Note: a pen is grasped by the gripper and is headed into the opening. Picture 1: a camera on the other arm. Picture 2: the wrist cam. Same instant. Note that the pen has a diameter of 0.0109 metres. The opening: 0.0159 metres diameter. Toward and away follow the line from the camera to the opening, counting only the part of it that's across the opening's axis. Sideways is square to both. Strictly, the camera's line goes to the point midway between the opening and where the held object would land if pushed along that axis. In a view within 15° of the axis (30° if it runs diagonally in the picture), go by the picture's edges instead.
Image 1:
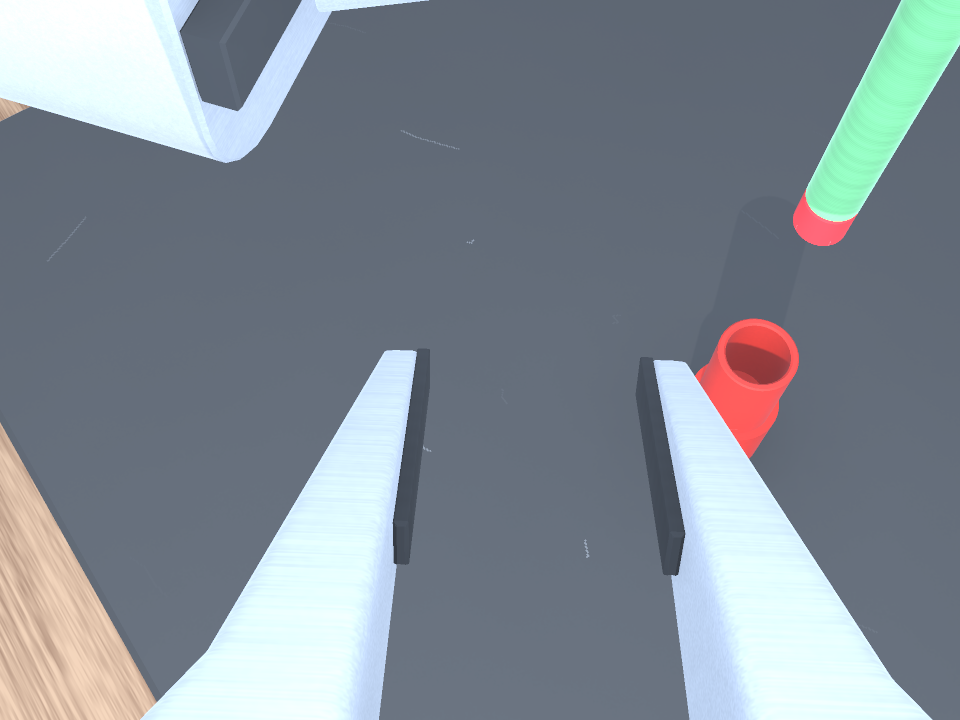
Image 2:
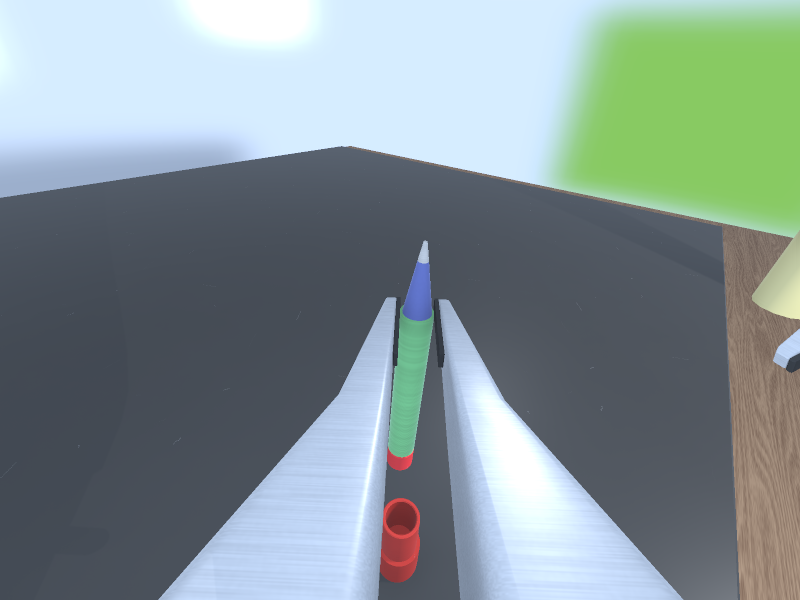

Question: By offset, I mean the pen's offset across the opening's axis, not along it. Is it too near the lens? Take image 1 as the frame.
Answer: No

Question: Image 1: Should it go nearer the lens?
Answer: Yes

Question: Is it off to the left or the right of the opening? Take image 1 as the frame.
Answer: left
